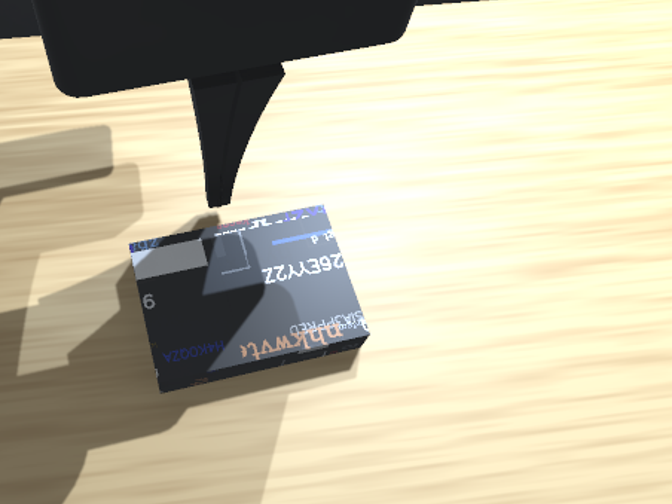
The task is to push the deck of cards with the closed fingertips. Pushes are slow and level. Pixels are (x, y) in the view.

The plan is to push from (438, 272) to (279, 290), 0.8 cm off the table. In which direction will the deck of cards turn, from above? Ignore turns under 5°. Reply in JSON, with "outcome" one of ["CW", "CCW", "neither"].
{"outcome": "neither"}
